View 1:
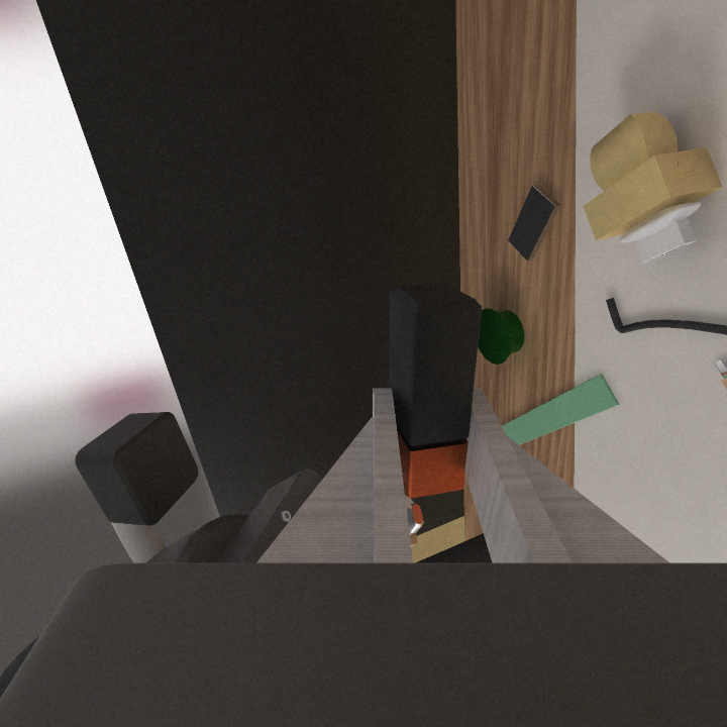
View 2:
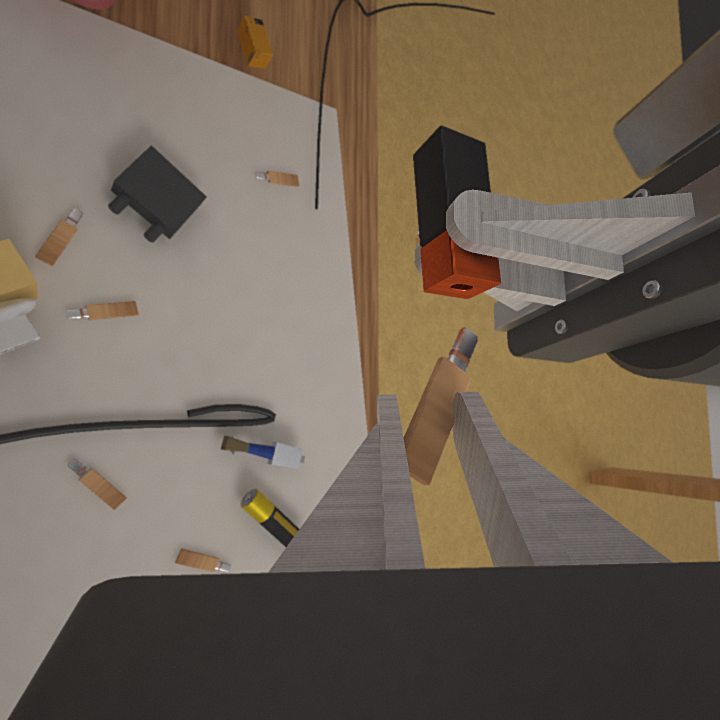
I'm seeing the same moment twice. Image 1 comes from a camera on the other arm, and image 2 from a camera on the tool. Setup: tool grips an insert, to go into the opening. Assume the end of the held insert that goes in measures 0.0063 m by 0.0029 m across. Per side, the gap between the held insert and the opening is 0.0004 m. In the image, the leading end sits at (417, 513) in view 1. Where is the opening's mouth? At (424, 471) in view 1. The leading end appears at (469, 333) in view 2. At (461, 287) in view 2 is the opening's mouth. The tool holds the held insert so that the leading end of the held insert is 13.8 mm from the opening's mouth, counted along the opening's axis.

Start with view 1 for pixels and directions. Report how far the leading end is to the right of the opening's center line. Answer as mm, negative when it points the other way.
-1.2
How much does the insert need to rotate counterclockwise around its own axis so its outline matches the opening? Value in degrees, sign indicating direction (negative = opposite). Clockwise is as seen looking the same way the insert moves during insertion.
-2
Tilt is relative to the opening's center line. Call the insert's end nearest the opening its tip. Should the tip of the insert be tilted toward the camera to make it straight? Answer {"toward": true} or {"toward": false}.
{"toward": false}
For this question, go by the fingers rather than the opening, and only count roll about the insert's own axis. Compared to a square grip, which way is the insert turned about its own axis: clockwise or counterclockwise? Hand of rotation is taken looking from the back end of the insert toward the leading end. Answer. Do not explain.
Clockwise
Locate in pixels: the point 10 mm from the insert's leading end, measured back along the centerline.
(410, 523)
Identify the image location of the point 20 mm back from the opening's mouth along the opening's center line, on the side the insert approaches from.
(421, 530)
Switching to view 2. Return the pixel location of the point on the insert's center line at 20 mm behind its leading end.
(444, 393)
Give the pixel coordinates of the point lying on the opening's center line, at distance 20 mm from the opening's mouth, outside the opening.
(468, 356)
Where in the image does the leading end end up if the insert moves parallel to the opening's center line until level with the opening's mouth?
(464, 286)
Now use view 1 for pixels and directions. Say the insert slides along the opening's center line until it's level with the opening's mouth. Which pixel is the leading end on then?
(419, 471)
